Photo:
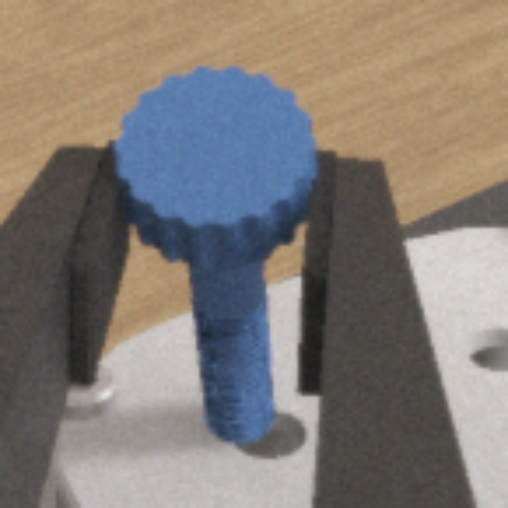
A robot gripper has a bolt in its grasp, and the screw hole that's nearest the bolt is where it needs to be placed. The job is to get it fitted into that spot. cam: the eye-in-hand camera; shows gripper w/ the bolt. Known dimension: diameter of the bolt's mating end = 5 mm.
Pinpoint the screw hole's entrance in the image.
(268, 434)
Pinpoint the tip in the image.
(240, 414)
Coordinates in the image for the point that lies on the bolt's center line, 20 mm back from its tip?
(224, 251)
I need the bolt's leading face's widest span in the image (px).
70
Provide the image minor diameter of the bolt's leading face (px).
59
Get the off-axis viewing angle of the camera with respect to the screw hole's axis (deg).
51
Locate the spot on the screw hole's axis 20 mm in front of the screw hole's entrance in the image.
(270, 192)
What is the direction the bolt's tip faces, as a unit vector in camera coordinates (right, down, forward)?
[0.02, 0.63, 0.78]
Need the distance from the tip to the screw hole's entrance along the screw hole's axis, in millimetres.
1.0
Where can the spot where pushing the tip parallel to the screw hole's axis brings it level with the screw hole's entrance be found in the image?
(240, 425)
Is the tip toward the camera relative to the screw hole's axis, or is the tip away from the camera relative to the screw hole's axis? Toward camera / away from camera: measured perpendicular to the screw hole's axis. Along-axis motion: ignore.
Away
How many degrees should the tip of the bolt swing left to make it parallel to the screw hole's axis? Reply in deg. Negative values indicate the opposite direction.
3
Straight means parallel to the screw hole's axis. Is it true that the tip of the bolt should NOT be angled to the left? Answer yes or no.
no
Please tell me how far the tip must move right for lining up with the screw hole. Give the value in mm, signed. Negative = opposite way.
2.0
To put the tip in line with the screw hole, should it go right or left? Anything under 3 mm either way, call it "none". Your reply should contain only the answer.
none
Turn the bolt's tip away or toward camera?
toward
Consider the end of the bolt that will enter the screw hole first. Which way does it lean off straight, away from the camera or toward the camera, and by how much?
Away from the camera, 21°
